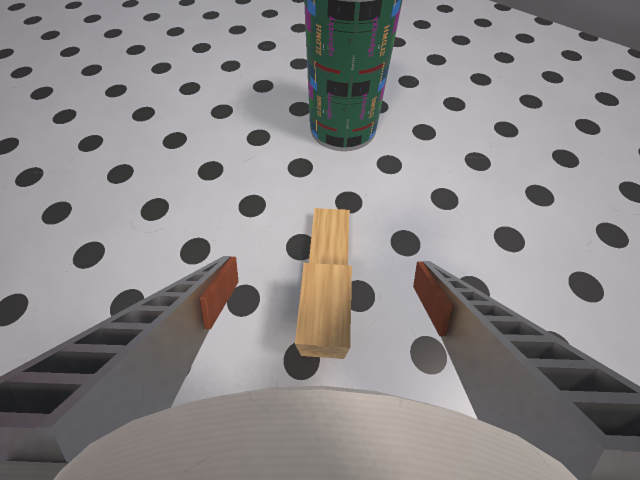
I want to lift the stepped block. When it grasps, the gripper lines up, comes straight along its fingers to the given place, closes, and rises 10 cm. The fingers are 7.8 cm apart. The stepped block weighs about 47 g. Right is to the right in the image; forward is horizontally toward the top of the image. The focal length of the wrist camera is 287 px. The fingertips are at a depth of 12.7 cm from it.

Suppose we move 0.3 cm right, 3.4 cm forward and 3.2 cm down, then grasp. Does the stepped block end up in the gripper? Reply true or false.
false
